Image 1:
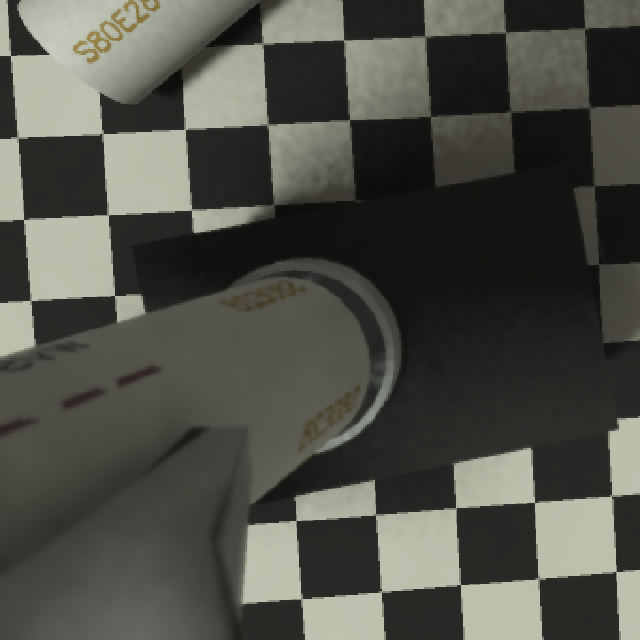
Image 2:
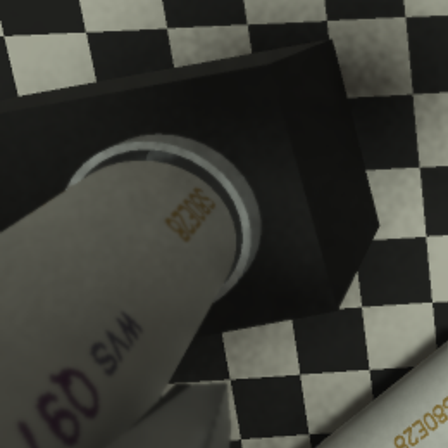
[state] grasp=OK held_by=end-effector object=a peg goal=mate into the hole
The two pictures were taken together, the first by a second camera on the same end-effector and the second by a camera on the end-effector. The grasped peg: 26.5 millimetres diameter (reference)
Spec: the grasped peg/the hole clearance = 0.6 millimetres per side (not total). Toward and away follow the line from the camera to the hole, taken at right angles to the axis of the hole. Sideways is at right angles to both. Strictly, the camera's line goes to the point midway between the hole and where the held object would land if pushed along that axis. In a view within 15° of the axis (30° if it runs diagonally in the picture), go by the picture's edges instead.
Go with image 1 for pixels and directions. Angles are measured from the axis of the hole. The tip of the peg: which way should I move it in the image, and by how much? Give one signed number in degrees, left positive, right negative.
8°
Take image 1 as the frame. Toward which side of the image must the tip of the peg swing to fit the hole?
Left
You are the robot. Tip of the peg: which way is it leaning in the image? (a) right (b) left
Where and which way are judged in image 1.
a
